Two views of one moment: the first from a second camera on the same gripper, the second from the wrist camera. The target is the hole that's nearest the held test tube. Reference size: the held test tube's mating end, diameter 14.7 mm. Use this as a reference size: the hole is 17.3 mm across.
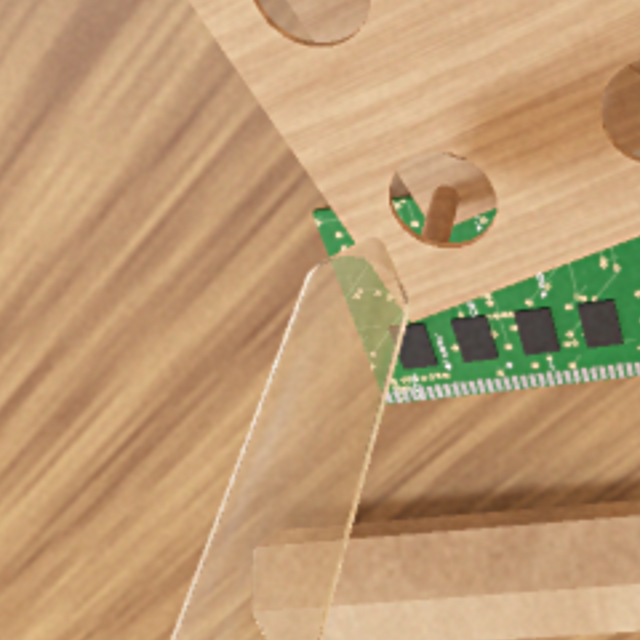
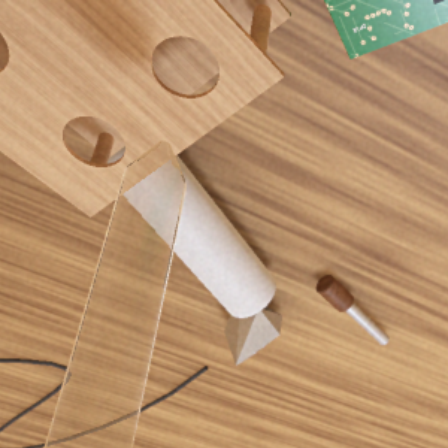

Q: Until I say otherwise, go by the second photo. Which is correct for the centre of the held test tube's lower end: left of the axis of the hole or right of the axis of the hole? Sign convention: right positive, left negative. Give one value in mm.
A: 0
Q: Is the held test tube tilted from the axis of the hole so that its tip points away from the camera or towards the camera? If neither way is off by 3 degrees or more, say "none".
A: none
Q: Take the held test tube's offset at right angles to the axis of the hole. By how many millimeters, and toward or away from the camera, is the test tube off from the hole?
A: 8 mm away from the camera.
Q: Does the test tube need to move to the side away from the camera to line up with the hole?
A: No
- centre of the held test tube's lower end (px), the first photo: x=373, y=247
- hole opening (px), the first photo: x=443, y=201
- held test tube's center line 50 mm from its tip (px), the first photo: x=297, y=483
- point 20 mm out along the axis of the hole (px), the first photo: x=423, y=273
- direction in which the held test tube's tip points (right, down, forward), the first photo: [0.07, -0.71, 0.70]
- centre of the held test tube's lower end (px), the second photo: x=164, y=147
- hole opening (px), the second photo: x=185, y=68
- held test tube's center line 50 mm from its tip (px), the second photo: x=124, y=304
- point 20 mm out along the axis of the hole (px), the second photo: x=173, y=117
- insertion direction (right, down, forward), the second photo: [0.05, -0.81, 0.59]
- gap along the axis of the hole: 21 mm
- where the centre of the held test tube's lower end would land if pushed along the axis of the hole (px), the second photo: x=177, y=94
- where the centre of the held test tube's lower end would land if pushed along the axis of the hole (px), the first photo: x=398, y=172
